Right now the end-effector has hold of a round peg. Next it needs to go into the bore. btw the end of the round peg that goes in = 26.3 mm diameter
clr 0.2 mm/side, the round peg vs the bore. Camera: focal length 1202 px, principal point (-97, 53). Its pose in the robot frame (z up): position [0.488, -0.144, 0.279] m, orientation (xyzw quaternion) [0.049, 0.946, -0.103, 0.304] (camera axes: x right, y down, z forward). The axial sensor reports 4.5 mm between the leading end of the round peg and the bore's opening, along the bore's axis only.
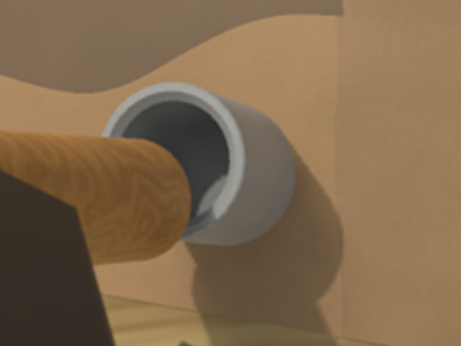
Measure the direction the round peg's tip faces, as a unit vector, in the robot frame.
[-0.07, -0.07, -1.00]
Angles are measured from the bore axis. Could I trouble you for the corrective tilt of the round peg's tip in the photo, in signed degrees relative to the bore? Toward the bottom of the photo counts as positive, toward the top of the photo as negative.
+5°
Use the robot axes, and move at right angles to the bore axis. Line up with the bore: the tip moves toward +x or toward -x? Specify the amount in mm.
-x, 6.3 mm
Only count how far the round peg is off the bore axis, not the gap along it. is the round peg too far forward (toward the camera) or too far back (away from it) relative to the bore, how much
too far back, 3.8 mm
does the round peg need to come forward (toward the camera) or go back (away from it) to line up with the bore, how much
forward, 3.8 mm
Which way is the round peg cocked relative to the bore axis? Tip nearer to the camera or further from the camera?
Nearer
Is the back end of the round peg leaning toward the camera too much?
No
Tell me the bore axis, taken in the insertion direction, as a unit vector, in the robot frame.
[0.00, 0.00, -1.00]
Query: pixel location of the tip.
(135, 199)
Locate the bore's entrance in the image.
(167, 160)
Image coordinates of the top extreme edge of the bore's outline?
(178, 100)
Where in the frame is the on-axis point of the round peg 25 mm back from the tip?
(74, 200)
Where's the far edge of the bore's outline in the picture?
(113, 150)
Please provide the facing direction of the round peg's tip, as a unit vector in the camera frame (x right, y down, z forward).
[0.64, 0.09, 0.77]
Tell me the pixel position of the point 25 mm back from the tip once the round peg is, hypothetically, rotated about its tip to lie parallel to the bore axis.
(81, 191)
